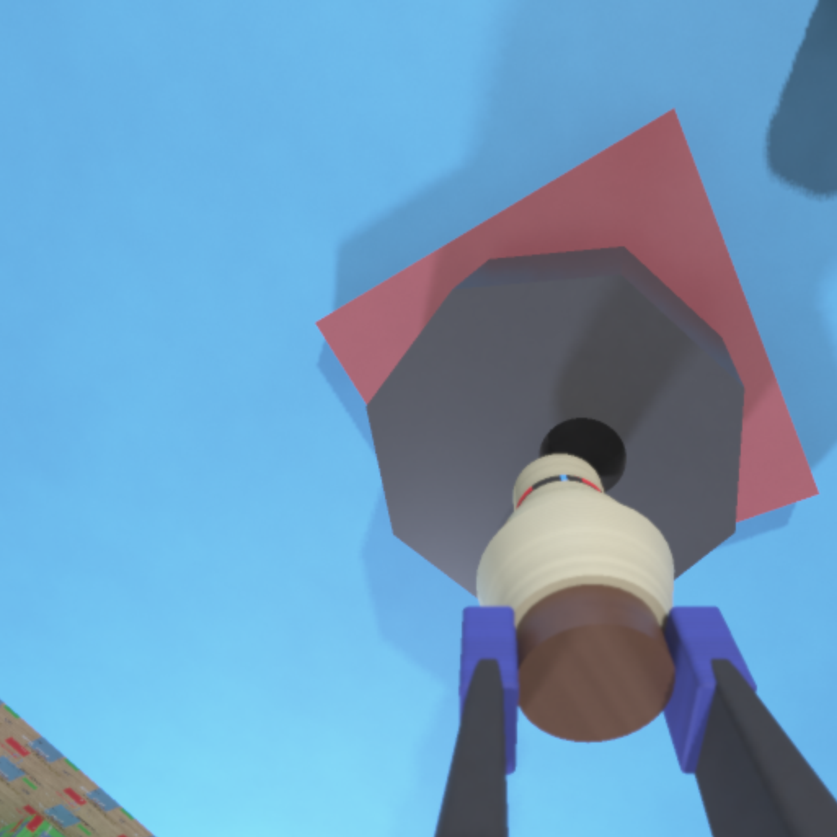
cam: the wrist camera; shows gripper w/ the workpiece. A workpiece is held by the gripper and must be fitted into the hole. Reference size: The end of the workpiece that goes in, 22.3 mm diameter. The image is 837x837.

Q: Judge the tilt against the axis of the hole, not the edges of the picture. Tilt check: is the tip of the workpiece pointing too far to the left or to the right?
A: left
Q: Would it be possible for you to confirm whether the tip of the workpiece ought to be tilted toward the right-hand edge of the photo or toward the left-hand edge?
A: It ought to be tilted toward the right-hand edge.
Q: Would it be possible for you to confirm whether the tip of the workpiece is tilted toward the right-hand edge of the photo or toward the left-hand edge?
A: It is tilted toward the left-hand edge.
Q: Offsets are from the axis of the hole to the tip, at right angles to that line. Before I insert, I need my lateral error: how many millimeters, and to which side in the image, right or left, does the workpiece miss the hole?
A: 4.7 mm, left
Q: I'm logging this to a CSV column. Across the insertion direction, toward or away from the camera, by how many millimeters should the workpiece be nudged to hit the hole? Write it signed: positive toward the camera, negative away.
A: 5.6
